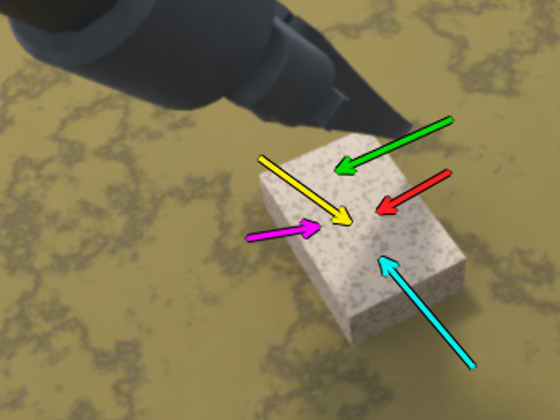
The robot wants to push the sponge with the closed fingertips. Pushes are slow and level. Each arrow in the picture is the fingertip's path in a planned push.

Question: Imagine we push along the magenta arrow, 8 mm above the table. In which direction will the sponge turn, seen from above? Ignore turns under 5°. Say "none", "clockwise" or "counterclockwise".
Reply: clockwise
